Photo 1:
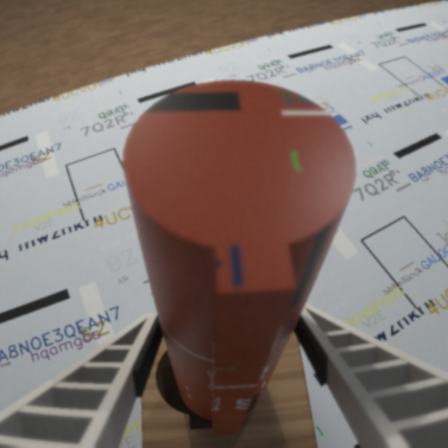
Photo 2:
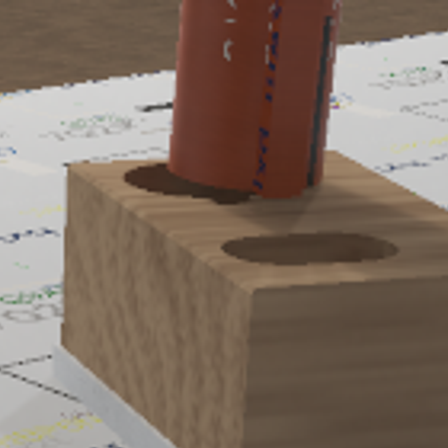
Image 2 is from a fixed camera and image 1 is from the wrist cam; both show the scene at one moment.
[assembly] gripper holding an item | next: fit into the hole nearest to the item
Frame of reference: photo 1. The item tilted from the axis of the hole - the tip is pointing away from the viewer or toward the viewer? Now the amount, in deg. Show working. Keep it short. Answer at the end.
If it were straight, the item would be seen about 15° from end-on
It's seen about 14° from end-on
Its back end leans 15 - 14 = 1° toward the viewer, so its tip points away from the viewer
Answer: 1 degree away

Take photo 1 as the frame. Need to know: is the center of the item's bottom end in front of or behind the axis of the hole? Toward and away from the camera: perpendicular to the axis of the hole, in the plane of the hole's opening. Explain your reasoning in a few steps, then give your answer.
Photo 1: tip at (221, 380), hole at (197, 375)
Photo 2: tip at (245, 171), hole at (200, 179)
Let g be the gap along the axis, d the offset away from photo 1's camera, and s the offset to the right in photo 1
s ≈ 9.8 mm
In photo 1 it looks -4.4 mm out along the axis: 0.28 g + 0.96 d - 0.08 s = -4.4
In photo 2 it looks 2.3 mm out along the axis: 0.97 g + 0.2 d + 0.1 s = 2.3
Solving: g = 2.3 mm, d = -4.4 mm
Answer: in front

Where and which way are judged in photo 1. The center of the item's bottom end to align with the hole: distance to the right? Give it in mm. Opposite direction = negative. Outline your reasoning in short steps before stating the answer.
Tip at (221, 380), hole at (197, 375)
Gap along the axis ≈ 2.4 mm
Pushed straight in, it lands at (221, 381)
Its miss has a component of 22.2 px to the right
Scale that way ≈ 2.26 px/mm
Offset = 22.2 / 2.26 = 9.8 mm
Answer: -9.8

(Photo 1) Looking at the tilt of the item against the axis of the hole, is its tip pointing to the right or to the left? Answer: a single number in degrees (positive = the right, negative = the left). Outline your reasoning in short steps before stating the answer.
Tip at (221, 380)
50 mm back along its center line: (224, 344)
If it were straight, that would be at (219, 342)
The difference has a component of 4.6 px to the right
At about 2.98 px/mm, that's 4.6 / 2.98 = 1.5 mm
Its back end leans asin(1.5 / 50) = 2° that way, so its tip points to the left
Answer: -2

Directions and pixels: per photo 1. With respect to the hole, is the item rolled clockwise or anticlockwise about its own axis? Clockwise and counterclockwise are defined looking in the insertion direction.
clockwise

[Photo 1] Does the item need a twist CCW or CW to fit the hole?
It needs a 2° twist CCW.
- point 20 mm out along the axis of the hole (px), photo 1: (195, 362)
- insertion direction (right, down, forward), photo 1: [0.00, 0.69, 0.72]
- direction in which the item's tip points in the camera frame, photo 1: [-0.04, 0.68, 0.73]
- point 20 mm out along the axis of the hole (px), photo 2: (204, 97)
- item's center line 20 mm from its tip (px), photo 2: (253, 89)
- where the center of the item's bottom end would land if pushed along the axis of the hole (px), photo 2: (244, 181)

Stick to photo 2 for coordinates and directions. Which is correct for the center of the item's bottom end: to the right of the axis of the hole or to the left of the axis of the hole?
right

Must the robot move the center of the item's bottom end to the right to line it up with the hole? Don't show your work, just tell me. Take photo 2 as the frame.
no
